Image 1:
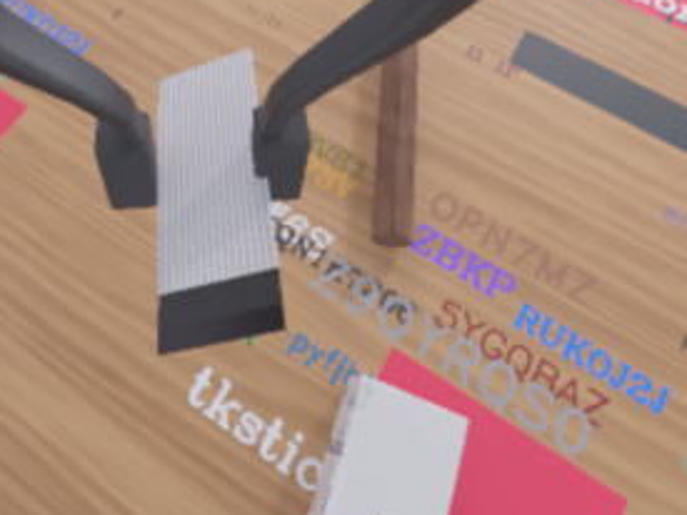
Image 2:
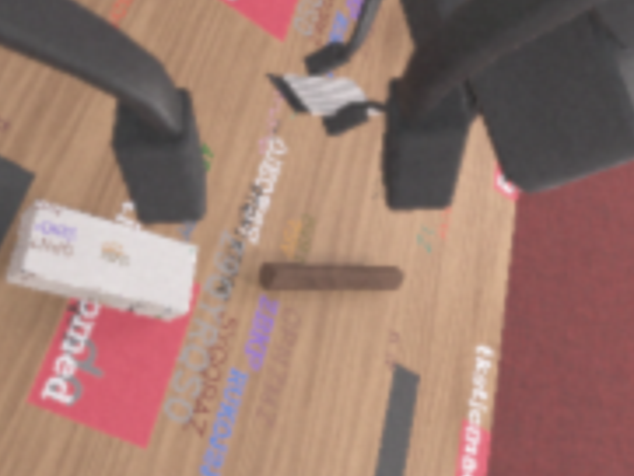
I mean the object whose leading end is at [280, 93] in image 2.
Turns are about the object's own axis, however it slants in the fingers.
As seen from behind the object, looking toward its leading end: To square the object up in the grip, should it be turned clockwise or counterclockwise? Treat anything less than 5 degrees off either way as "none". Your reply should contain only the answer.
Counterclockwise
